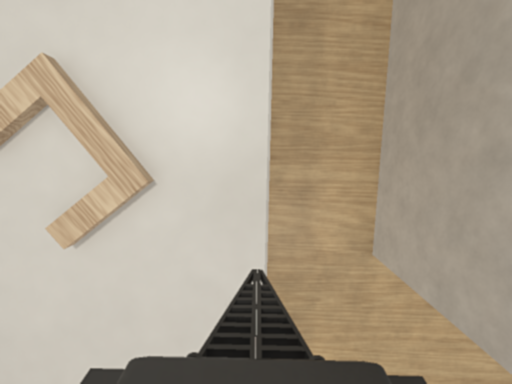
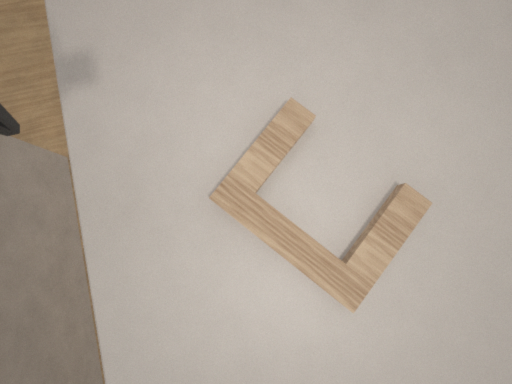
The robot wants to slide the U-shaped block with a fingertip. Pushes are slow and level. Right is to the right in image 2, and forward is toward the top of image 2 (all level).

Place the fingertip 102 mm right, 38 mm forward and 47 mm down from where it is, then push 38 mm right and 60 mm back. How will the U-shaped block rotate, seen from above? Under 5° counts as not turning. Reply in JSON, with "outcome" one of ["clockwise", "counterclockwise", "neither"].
{"outcome": "neither"}
